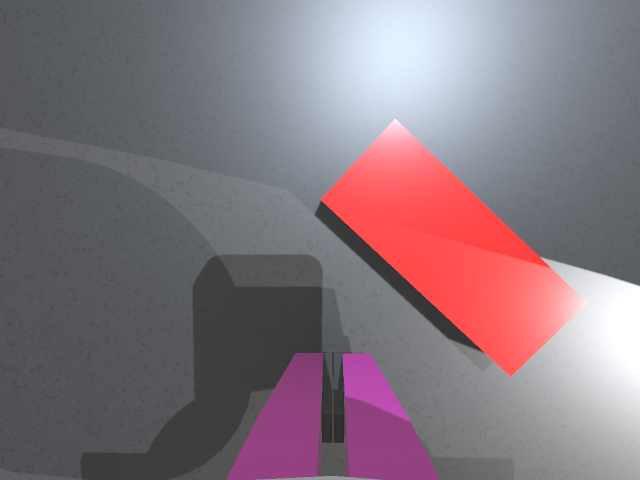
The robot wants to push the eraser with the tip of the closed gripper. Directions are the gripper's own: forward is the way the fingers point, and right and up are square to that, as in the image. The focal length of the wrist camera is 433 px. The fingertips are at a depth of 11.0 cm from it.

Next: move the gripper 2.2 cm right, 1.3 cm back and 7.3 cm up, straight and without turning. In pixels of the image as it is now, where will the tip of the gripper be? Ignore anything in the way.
(465, 49)

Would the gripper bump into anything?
No.
